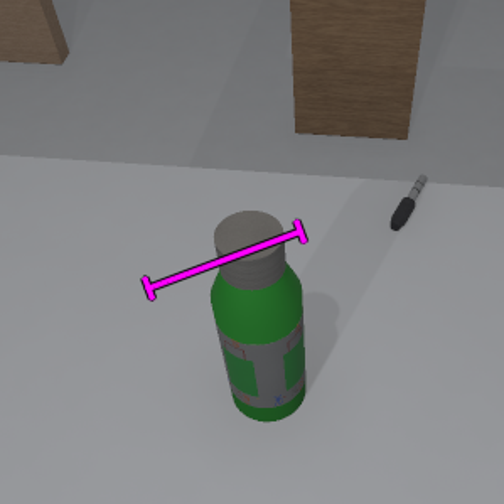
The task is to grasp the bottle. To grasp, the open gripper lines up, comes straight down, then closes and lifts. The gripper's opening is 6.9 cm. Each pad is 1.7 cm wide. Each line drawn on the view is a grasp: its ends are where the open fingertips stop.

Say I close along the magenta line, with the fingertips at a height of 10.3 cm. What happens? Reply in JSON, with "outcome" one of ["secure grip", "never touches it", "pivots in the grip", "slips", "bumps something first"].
{"outcome": "secure grip"}
